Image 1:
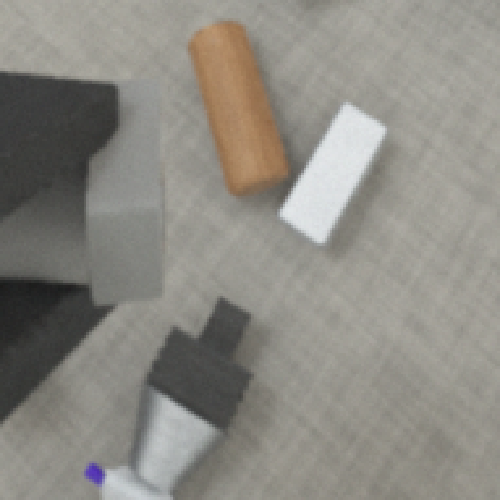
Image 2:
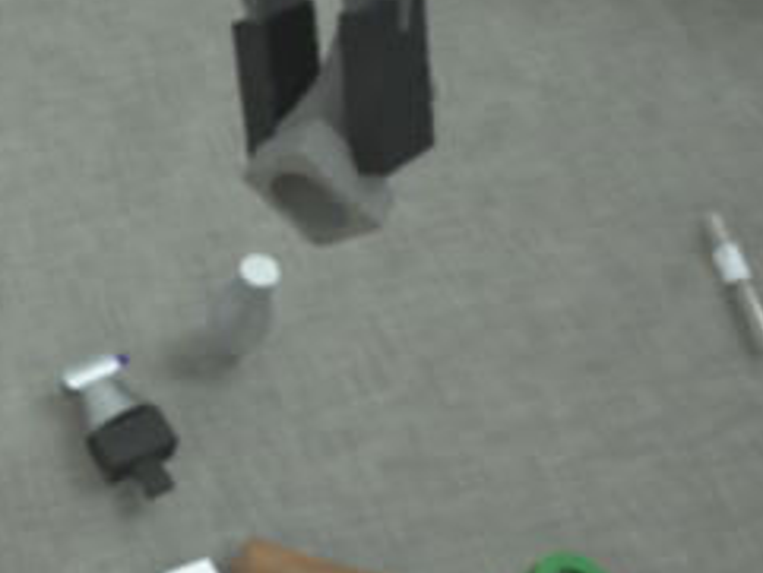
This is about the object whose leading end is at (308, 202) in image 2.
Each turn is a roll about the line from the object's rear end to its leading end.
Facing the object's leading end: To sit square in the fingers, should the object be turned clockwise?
yes
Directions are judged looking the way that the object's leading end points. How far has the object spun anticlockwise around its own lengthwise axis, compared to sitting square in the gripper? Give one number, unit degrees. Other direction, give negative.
-24
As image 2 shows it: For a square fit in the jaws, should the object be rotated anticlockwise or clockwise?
clockwise
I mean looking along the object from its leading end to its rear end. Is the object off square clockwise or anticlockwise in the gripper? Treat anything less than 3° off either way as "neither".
anticlockwise
